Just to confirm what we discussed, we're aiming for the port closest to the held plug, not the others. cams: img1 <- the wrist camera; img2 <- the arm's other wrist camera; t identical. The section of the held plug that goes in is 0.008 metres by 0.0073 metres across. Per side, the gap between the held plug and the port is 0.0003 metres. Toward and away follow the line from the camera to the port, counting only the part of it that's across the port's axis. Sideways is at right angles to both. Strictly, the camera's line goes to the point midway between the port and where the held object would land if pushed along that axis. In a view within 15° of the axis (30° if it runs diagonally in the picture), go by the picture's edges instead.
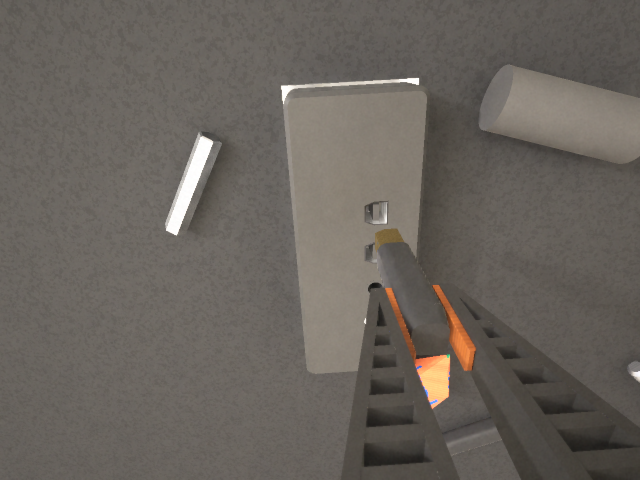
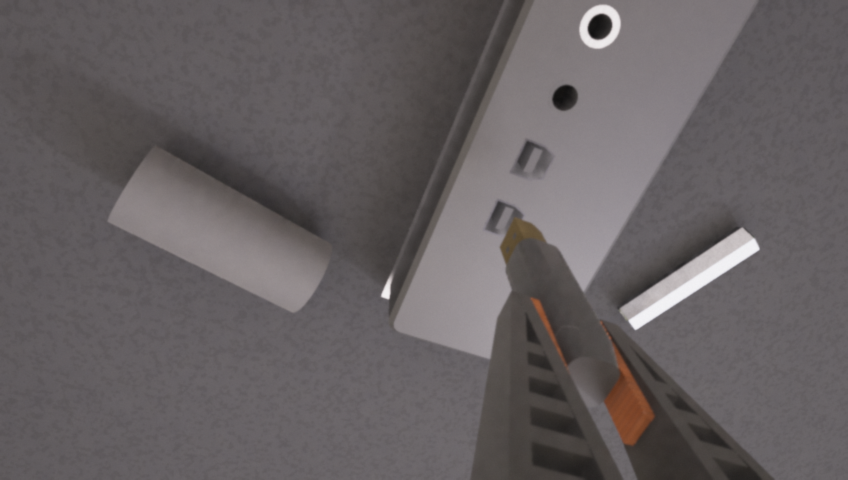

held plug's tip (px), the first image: [385, 239]
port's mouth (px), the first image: [376, 213]
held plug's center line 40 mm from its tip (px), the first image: [418, 312]
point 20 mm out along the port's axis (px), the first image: [387, 236]
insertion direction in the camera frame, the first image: [-0.04, -0.44, 0.90]
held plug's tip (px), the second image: [521, 236]
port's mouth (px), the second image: [505, 220]
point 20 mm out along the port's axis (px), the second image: [520, 256]
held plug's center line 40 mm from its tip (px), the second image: [569, 343]
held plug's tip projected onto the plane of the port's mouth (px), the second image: [508, 209]
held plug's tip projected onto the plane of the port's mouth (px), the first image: [377, 220]
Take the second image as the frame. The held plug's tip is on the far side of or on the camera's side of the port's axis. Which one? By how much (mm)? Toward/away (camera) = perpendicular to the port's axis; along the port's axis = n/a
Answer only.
camera's side, 2.3 mm
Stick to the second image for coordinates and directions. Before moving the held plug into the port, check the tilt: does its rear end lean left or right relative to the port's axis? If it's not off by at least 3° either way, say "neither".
neither
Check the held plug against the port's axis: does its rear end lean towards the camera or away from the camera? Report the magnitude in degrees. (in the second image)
0°
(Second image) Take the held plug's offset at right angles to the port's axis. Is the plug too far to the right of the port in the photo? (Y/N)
Y
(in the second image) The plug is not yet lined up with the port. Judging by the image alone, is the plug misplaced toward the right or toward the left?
Toward the right
